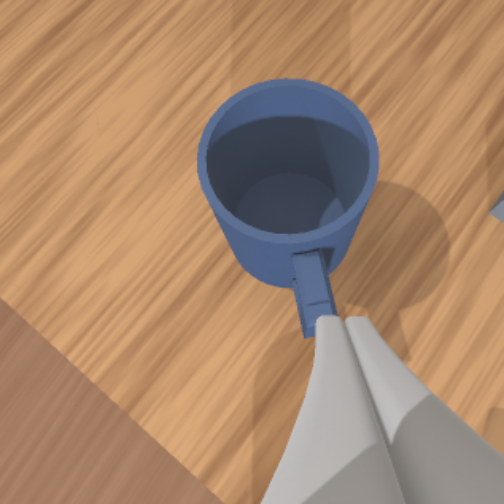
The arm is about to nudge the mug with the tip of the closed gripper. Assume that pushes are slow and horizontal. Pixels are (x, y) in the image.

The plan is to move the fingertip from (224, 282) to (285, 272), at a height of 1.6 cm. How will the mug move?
It slides, and turns counterclockwise by about 20° (seen from above).
